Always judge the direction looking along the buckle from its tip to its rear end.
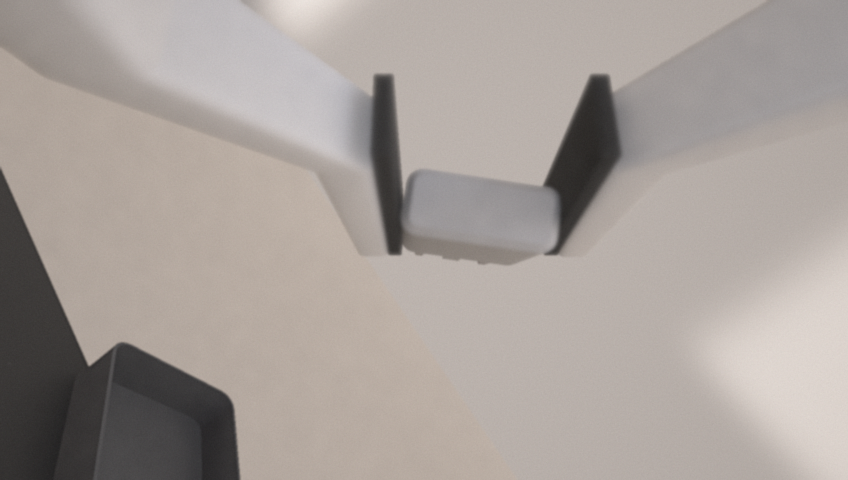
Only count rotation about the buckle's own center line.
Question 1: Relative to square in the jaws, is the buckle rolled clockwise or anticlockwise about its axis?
Anticlockwise

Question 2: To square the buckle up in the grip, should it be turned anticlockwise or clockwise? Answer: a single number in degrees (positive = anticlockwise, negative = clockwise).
-8
